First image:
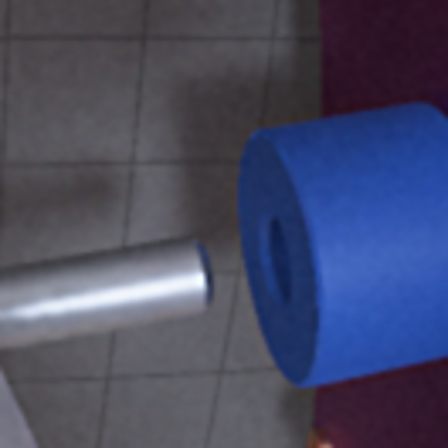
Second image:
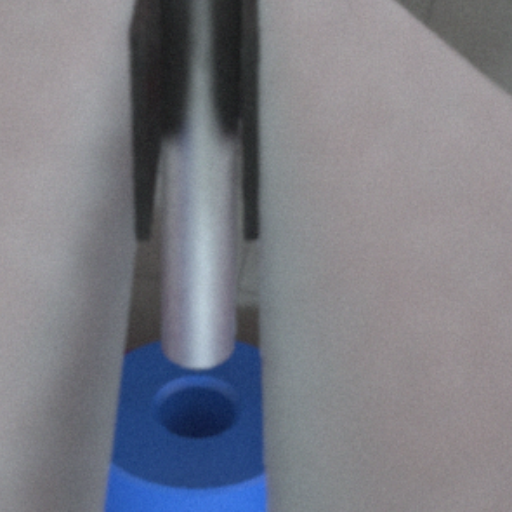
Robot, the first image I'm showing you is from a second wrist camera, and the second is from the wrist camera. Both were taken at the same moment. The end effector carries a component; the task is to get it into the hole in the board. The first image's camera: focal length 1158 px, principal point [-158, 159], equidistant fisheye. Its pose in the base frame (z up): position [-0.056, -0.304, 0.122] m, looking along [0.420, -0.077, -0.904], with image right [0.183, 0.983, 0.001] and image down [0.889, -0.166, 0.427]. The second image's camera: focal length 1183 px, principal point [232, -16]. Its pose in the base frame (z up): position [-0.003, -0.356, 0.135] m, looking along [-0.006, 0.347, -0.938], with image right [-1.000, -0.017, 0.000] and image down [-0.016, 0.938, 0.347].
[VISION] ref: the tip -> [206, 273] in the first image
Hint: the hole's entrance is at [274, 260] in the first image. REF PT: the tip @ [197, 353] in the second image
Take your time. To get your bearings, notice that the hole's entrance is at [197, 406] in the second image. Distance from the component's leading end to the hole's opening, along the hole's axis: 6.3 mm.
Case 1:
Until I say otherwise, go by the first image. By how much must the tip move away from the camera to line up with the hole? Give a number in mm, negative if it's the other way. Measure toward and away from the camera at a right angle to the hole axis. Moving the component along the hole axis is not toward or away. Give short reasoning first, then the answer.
The first image: tip at [206, 273], hole at [274, 260]
The second image: tip at [197, 353], hole at [197, 406]
Let g be the gap along the axis, d the offset away from the first image's camera, and s the offset downward in the first image
s ≈ 0.0 mm
In the first image it looks 6.0 mm out along the axis: 0.96 g + 0.27 d = 6.0
In the second image it looks 0.0 mm across the axis (right is positive): -0.53 d - 0.85 s = 0.0
Solving: g = 6.2 mm, d = 0.0 mm
Final answer: 0.0
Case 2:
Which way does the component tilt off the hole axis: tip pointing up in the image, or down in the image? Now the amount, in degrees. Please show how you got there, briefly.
Tip at [206, 273]
10 mm back along its center line: [94, 293]
If it were straight, that would be at [94, 293]
The difference has a component of 0.2 px up in the image
At about 11.62 px/mm, that's 0.2 / 11.62 = 0.0 mm
Its back end leans asin(0.0 / 10) = 0° that way
Final answer: 0°
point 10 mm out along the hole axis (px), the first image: [165, 280]
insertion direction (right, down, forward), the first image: [0.98, -0.17, -0.08]
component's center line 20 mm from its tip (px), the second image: [199, 171]
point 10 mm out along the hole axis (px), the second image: [198, 321]
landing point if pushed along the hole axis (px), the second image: [197, 406]
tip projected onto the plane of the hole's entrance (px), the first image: [274, 260]
